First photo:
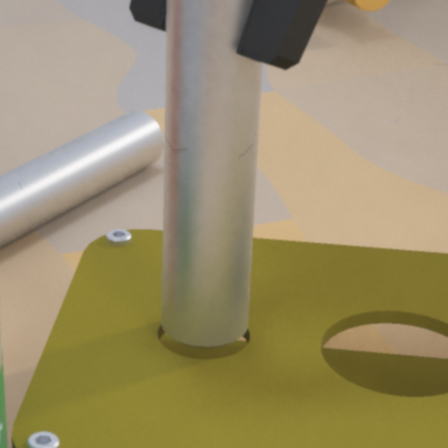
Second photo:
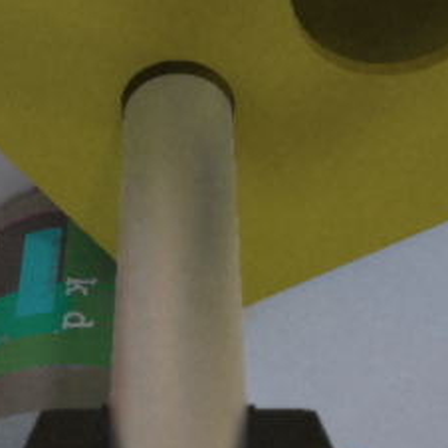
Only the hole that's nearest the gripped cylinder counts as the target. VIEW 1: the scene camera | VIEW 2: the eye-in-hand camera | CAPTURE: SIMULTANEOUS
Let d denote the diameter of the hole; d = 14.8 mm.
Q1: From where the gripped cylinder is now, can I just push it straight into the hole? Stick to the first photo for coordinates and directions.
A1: Yes. It's lined up and straight, so slide it straight in.
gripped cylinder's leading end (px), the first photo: (204, 326)
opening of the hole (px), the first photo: (203, 334)
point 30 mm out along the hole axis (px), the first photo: (210, 161)
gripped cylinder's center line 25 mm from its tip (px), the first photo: (209, 184)
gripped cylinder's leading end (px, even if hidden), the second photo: (178, 113)
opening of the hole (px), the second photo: (177, 106)
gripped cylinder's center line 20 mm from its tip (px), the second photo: (178, 225)
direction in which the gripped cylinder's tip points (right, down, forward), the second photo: [0.00, -0.74, 0.67]
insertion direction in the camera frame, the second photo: [0.00, -0.74, 0.68]
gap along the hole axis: 1 mm
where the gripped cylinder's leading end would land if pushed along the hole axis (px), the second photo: (178, 106)
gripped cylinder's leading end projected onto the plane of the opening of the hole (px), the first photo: (204, 334)
